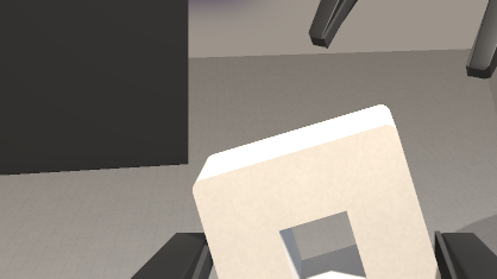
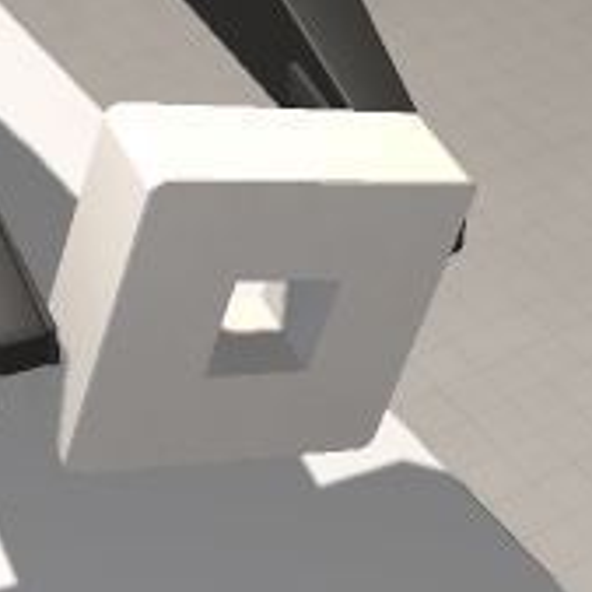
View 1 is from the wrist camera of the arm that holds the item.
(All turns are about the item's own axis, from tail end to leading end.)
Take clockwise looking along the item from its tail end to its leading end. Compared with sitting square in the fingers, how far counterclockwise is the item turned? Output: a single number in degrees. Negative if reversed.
17
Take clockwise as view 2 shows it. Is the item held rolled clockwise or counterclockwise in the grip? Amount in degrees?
Clockwise, 17°
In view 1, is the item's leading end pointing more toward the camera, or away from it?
Away
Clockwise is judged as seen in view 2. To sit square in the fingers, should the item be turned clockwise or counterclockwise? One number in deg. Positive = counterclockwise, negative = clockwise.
17
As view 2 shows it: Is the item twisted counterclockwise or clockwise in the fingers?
Clockwise
